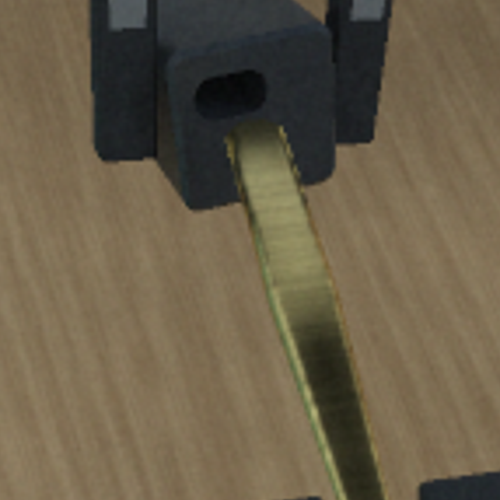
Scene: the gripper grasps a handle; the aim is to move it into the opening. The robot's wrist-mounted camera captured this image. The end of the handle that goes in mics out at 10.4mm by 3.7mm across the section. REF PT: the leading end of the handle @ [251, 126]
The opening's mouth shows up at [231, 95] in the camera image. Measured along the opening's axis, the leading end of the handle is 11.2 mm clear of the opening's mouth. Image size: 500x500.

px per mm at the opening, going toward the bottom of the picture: 5.6
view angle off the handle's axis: 25.2°
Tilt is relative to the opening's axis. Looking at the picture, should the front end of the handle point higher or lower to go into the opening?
lower
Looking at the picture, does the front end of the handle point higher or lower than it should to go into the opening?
higher
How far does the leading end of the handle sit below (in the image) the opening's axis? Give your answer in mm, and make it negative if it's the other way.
1.6
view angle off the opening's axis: 26.3°
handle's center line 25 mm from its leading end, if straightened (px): [301, 182]
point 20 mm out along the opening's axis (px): [267, 135]
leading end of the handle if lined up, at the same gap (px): [250, 117]
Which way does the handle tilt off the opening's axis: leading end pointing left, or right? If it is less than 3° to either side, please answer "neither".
right
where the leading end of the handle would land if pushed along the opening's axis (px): [232, 104]
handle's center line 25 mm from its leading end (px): [272, 194]
